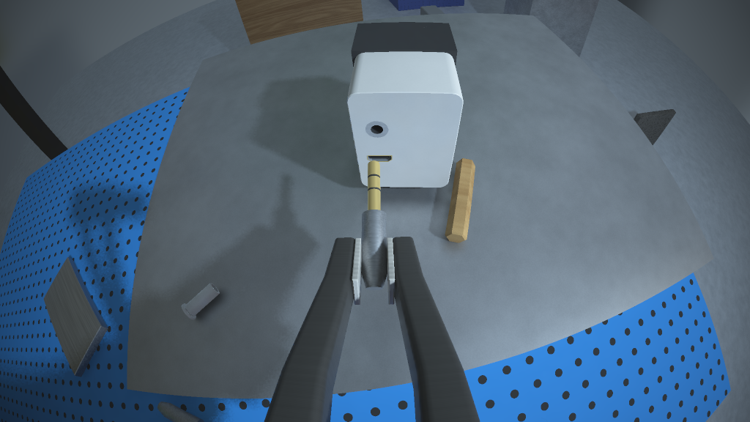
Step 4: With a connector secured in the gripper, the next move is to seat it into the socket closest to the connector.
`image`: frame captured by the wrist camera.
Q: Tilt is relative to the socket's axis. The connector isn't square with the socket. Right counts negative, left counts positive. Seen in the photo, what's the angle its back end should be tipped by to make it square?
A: 4°
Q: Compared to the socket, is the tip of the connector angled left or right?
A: Left.
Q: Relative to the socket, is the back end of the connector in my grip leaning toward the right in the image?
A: Yes
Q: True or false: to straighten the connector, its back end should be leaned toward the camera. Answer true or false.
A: true
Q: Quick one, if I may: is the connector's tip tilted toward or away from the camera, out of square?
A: Toward
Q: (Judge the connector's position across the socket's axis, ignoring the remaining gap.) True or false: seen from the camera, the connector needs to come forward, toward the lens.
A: True
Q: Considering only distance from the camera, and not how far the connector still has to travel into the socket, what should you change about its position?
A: Move it closer to the camera
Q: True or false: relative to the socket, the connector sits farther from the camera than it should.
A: True
